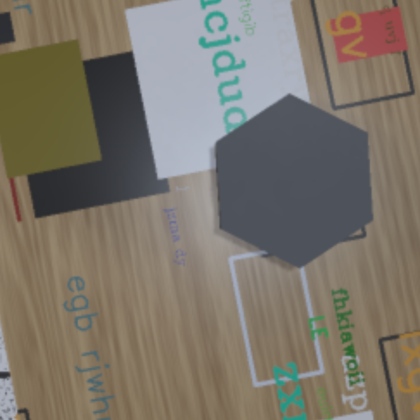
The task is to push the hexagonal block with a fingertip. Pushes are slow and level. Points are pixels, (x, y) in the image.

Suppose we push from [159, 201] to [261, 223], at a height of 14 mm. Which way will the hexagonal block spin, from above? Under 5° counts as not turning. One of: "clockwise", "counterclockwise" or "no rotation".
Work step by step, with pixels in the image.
In the image, it goes mostly right.
The center of mass is at [291, 182].
The push's line passes below the center of mass.
Pushing right, below the center of mass, turns it counterclockwise.
Answer: counterclockwise
